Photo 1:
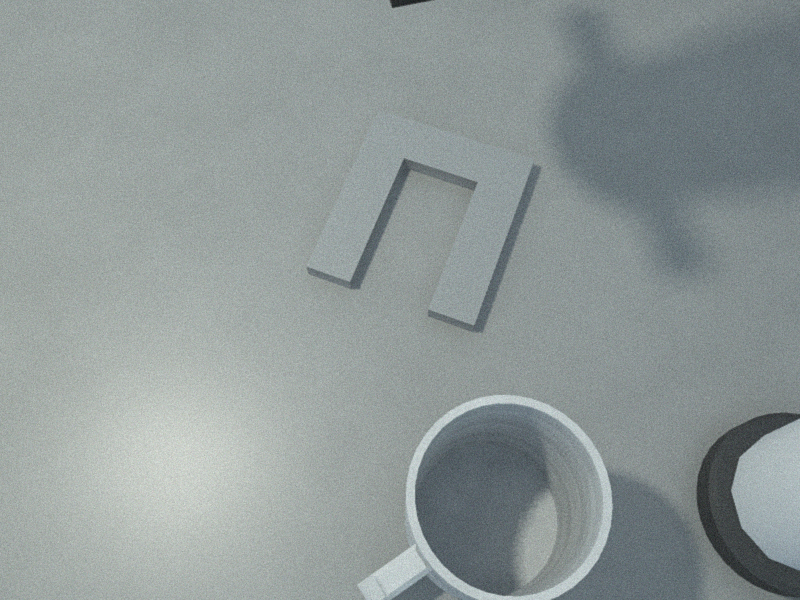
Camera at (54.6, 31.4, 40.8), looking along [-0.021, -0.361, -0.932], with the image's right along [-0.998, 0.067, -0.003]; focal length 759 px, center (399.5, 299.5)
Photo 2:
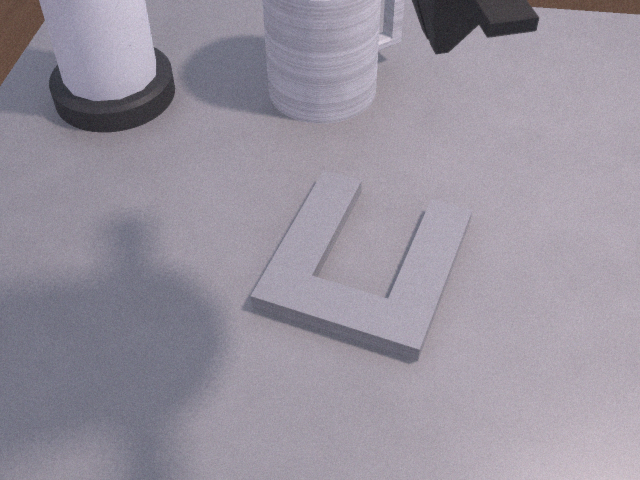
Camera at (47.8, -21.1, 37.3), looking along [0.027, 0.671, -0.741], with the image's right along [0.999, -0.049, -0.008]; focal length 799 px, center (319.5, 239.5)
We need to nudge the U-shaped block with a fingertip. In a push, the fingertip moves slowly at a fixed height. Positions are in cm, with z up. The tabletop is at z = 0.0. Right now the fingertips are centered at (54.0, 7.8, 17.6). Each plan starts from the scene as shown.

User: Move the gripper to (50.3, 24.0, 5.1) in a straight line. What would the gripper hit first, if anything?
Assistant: The mug

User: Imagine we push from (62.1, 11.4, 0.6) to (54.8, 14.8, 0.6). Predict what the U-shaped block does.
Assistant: It slides, and turns counterclockwise by about 25° (seen from above).

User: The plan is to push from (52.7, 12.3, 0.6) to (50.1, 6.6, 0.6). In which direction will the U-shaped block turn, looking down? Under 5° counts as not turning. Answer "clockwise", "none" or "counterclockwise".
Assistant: none

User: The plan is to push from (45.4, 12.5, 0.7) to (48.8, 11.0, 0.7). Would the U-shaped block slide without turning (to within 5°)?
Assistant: Yes

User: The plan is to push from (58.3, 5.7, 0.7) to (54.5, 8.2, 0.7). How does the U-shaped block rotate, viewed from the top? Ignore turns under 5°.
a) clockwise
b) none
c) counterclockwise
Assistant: b

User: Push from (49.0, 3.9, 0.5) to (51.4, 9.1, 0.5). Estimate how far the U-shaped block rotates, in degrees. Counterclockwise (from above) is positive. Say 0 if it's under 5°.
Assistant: 0

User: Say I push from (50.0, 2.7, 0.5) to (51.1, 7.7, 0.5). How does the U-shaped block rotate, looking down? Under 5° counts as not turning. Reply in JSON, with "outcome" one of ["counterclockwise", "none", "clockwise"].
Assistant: {"outcome": "none"}

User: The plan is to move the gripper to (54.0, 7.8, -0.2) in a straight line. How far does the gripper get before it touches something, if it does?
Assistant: About 16.4 cm

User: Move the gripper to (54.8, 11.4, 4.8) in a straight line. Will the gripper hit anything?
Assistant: No.

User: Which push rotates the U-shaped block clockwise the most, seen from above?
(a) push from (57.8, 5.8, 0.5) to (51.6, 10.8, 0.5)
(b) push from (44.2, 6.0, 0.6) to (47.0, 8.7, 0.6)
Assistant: (b)

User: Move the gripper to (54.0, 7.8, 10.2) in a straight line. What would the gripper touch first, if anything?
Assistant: Nothing
